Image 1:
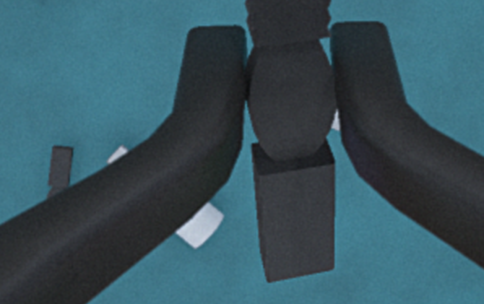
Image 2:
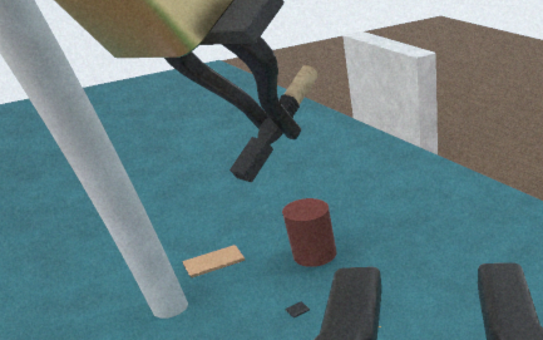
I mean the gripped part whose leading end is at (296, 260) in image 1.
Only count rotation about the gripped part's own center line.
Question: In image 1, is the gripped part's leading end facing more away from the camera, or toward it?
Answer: Away
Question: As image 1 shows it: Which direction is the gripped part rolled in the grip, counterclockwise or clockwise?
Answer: Counterclockwise
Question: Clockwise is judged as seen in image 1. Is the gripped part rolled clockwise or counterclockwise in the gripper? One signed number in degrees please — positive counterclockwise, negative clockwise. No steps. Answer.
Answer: 10
